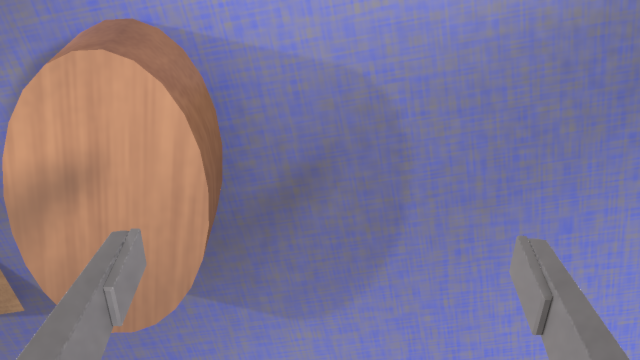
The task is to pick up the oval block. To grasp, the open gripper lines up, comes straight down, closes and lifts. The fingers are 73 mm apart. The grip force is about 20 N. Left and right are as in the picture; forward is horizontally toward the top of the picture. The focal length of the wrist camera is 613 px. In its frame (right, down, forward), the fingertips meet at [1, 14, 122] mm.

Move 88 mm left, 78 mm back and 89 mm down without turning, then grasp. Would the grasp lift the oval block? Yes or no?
No

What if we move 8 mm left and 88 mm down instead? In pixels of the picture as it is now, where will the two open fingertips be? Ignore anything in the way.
[191, 76] and [418, 80]

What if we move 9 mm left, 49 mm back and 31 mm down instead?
[168, 313] and [425, 319]
